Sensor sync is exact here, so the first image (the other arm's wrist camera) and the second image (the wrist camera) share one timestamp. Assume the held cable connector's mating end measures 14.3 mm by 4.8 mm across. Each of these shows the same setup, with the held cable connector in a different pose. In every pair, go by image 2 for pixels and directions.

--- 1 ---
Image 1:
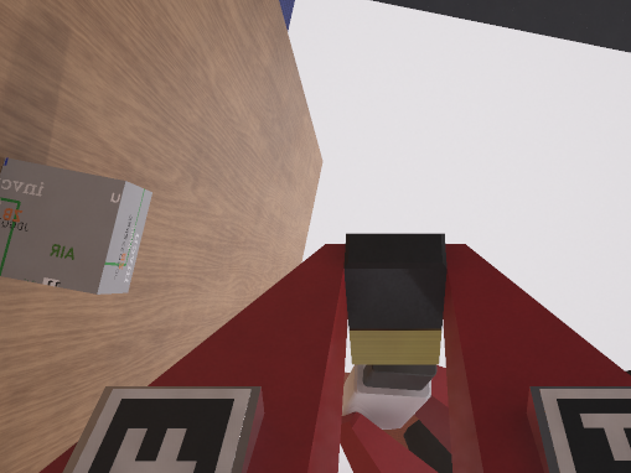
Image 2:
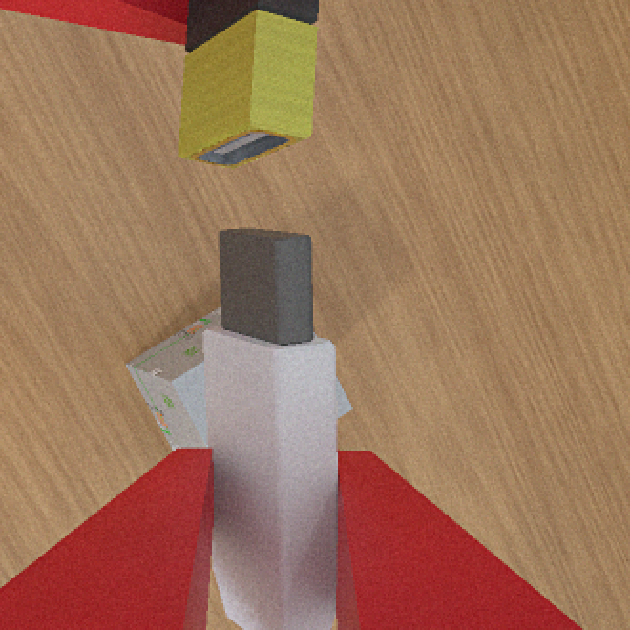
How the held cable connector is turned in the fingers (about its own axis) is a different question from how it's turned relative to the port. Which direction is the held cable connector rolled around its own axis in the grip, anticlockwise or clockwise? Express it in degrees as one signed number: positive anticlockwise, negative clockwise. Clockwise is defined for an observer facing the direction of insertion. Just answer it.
-32
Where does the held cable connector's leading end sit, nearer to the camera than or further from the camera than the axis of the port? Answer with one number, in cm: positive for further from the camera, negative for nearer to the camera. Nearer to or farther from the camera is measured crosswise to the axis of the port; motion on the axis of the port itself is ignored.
-0.06
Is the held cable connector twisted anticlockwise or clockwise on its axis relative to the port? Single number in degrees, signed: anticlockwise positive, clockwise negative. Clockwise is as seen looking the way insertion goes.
-1
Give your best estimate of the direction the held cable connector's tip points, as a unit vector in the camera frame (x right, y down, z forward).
[-0.04, -0.98, -0.19]

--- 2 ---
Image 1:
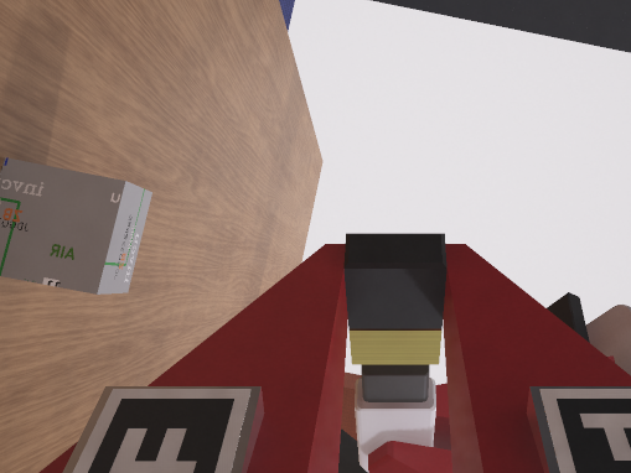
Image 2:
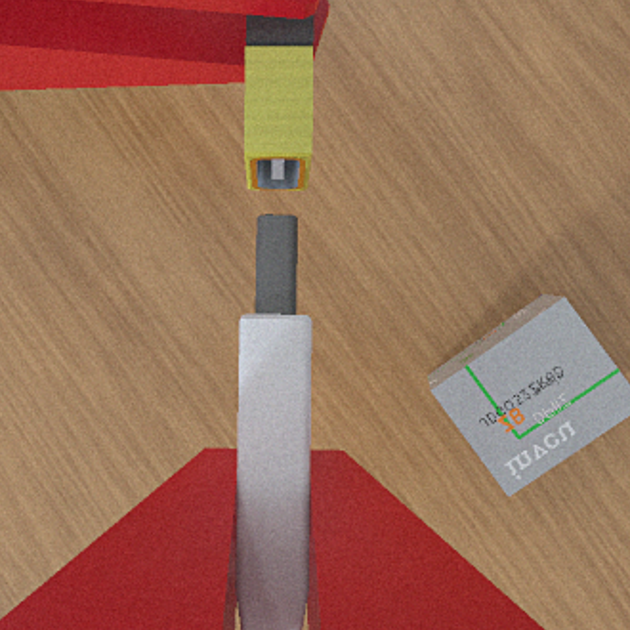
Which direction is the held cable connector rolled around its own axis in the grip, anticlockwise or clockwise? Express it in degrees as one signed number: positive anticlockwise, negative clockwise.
0
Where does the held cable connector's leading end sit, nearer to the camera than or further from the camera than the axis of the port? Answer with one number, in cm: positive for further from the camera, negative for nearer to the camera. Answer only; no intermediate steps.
0.00
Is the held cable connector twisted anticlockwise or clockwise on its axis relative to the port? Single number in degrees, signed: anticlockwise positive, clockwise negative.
0
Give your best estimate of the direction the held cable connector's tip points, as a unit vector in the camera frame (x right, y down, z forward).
[0.02, -1.00, 0.10]

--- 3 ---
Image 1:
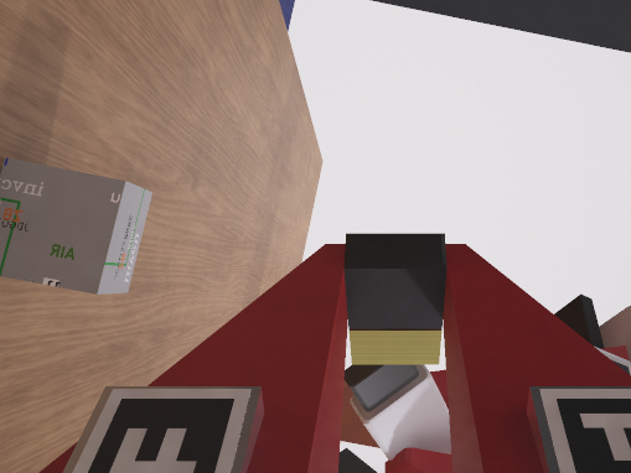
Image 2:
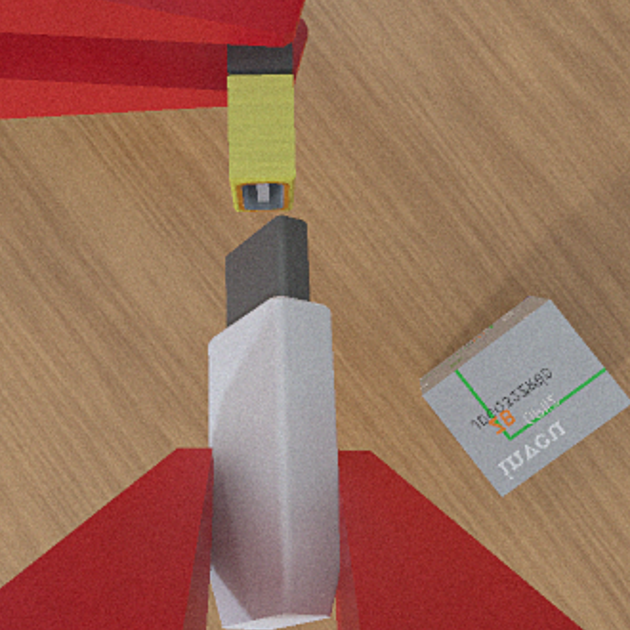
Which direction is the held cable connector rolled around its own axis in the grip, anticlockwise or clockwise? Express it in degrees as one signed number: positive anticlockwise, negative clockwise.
-31
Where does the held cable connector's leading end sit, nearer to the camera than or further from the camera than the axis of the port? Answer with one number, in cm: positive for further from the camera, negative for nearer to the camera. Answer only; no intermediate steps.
0.45
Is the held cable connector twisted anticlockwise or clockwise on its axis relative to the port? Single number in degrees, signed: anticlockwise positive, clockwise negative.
-32
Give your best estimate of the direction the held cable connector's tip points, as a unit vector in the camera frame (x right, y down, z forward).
[-0.01, -0.93, 0.37]
